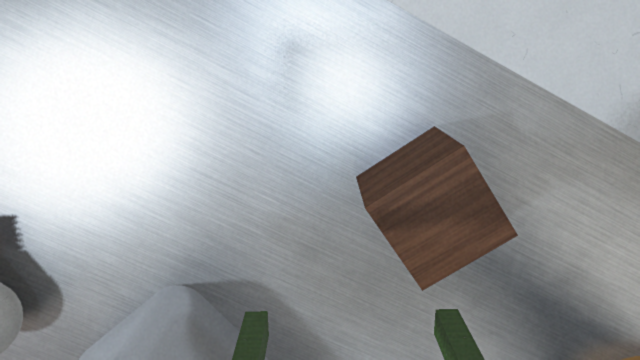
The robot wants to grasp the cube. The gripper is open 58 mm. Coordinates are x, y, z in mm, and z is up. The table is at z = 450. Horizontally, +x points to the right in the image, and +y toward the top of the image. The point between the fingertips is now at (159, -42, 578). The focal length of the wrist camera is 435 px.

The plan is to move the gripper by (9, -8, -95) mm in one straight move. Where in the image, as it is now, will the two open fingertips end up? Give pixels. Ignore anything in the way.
(304, 233) and (407, 232)

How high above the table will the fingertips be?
33 mm

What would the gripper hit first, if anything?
The cube

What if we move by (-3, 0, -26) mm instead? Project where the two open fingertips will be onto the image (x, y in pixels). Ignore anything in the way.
(268, 283) and (410, 282)

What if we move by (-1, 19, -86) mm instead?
(283, 193) and (392, 192)
